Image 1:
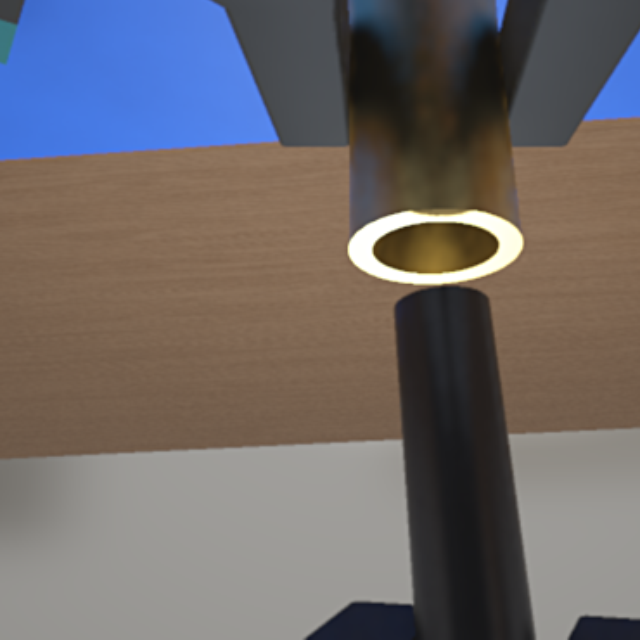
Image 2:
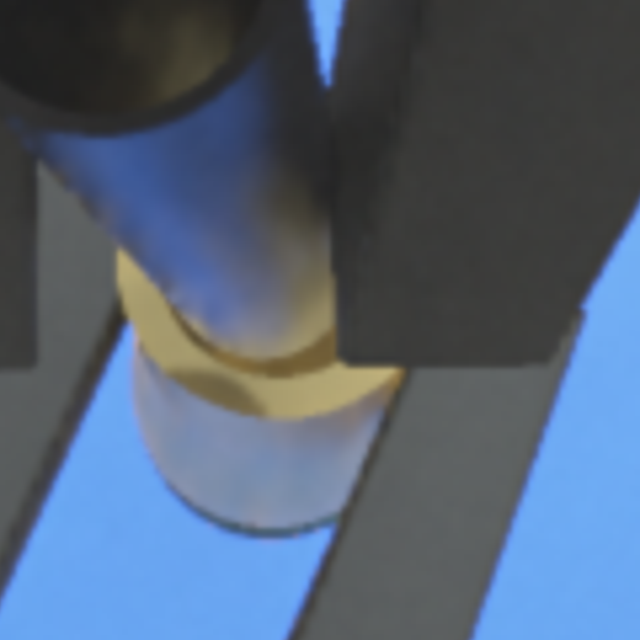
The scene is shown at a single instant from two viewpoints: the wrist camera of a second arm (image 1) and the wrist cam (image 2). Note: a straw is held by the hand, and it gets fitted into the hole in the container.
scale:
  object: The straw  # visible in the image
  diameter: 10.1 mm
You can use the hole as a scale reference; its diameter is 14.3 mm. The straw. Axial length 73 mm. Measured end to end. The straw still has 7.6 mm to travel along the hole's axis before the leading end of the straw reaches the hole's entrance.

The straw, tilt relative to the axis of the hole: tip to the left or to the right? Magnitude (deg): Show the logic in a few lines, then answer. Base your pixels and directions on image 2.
Tip at (262, 267)
50 mm back along its center line: (181, 102)
If it were straight, that would be at (265, 38)
The difference has a component of 84.0 px to the left
At about 28.56 px/mm, that's 84.0 / 28.56 = 2.9 mm
Its tail end leans asin(2.9 / 50) = 3° that way, so its tip points to the right
Answer: 3° right
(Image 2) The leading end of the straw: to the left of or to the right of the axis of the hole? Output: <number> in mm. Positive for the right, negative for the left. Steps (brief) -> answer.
Tip at (262, 267), hole at (279, 255)
Gap along the axis ≈ 7.6 mm
Pushed straight in, it lands at (262, 288)
Its miss has a component of 17.2 px to the left
Scale that way ≈ 17.21 px/mm
Offset = 17.2 / 17.21 = 1.0 mm
Answer: -1.0
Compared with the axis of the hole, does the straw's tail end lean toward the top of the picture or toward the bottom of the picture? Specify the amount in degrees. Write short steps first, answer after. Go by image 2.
Tip at (262, 267)
50 mm back along its center line: (181, 102)
If it were straight, that would be at (265, 38)
The difference has a component of 62.1 px toward the bottom of the picture
At about 28.36 px/mm, that's 62.1 / 28.36 = 2.2 mm
Its tail end leans asin(2.2 / 50) = 3° that way, so its tip points toward the top of the picture
Answer: 3° down
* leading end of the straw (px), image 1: (441, 306)
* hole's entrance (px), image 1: (435, 249)
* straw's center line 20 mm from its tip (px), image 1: (462, 507)
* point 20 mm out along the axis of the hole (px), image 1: (445, 432)
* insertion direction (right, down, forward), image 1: [-0.02, -0.88, 0.47]
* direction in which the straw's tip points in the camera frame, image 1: [-0.05, -0.85, 0.52]
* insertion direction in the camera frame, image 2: [0.08, 0.02, 1.00]
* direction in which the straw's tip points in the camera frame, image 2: [0.14, -0.02, 0.99]
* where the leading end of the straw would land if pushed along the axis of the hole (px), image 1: (437, 241)
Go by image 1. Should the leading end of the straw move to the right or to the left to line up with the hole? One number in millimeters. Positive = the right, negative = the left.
-0.3
